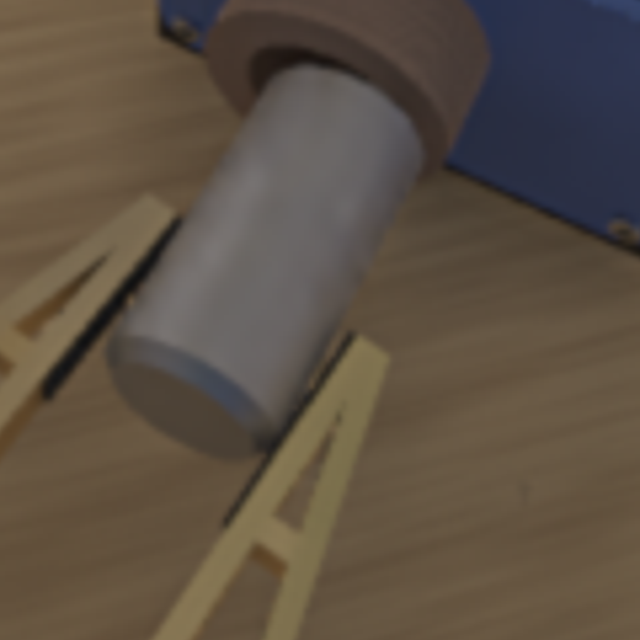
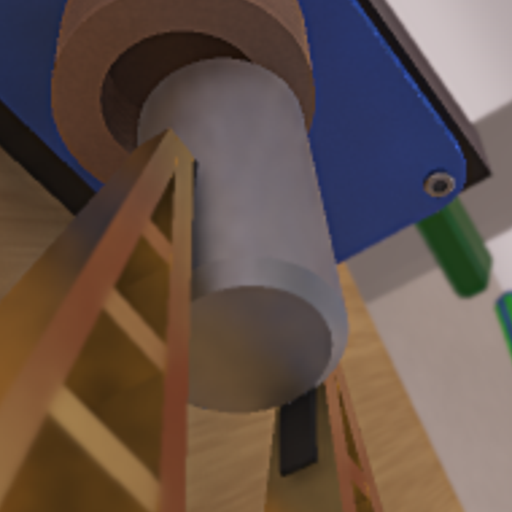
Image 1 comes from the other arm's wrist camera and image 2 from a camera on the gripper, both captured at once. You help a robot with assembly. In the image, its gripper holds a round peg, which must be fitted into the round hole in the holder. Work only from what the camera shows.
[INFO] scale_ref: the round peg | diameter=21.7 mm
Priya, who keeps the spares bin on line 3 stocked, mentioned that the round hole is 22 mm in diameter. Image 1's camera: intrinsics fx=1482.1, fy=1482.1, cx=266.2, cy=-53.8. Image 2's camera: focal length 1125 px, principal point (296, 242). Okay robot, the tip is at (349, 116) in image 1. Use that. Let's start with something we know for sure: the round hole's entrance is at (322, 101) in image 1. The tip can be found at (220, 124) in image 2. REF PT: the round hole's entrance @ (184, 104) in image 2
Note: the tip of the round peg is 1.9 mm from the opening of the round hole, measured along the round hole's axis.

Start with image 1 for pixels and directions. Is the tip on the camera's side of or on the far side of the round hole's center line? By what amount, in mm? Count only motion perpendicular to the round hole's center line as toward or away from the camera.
3 mm to the camera's side
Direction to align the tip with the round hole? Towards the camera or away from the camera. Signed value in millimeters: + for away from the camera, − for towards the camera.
3
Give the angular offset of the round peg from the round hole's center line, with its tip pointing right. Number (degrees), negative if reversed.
2
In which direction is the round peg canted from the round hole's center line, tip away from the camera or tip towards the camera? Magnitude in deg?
3 degrees away
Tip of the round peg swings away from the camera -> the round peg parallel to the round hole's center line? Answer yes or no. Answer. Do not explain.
no
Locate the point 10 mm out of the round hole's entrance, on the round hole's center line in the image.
(289, 162)
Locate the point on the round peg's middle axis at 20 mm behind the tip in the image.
(279, 240)
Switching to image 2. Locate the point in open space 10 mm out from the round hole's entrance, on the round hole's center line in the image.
(184, 148)
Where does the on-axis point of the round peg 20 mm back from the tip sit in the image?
(230, 213)
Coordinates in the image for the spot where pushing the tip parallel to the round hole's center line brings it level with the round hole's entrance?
(220, 116)
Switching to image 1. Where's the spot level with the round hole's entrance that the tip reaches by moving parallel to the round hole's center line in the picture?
(355, 104)
